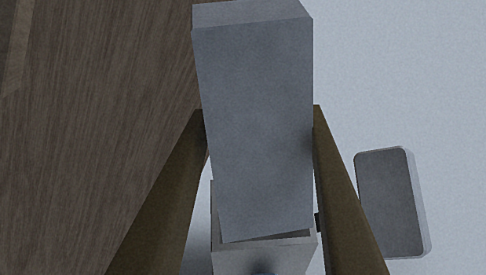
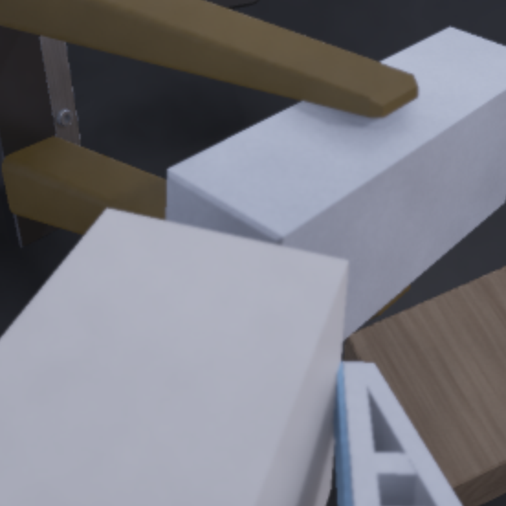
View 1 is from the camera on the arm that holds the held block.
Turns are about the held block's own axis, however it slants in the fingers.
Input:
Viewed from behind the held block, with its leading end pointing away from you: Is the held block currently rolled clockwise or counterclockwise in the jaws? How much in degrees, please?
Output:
10° counterclockwise

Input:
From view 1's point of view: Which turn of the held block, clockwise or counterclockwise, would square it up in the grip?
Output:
clockwise

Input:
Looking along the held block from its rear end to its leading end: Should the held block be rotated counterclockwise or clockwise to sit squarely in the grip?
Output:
clockwise

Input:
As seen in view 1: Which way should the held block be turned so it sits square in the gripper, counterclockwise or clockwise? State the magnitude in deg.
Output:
10° clockwise

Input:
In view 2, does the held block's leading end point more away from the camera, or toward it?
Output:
toward

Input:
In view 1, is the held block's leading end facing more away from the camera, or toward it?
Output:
away
